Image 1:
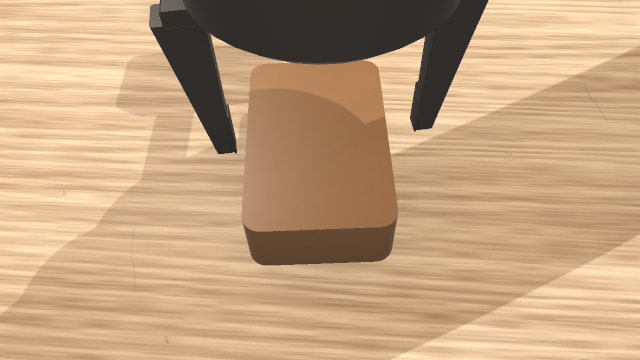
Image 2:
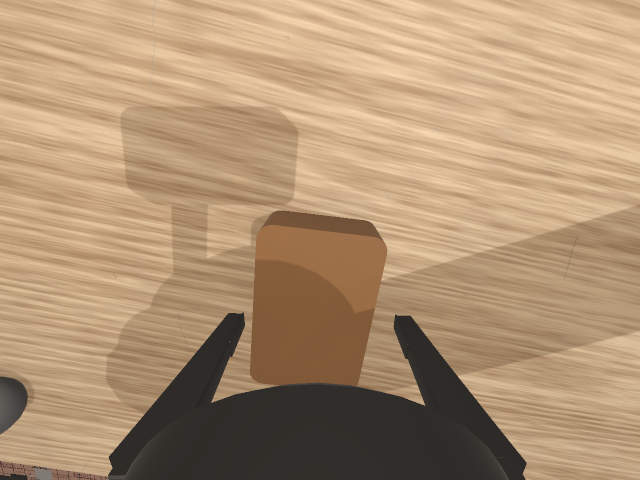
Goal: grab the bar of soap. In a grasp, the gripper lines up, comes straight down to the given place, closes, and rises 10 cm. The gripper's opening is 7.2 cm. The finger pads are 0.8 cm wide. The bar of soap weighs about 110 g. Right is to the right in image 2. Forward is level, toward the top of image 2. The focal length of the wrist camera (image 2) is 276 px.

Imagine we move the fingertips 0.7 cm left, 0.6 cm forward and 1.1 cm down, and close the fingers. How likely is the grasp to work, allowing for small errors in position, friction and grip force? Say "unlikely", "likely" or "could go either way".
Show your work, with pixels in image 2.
Open fingertips: (235, 296) and (376, 298)
Their height above the table: 1.6 cm
Way in: clear.
The fingers overlap it by 1.0 cm from their tips.
Width at the pads: 5.8 cm
Once gripped, the pads press on it about 5° from head-on.
Weight: about 110 g
Center of mass: (313, 303), 0.5 cm horizontally from the middle of where it's gripped
The pads can hold that.
Answer: likely

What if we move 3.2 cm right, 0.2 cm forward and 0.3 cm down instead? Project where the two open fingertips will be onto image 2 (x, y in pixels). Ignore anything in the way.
(310, 311) and (457, 313)

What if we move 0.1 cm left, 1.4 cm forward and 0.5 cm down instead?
(241, 287) and (391, 290)

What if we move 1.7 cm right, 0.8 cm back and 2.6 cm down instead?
(286, 302) and (410, 304)
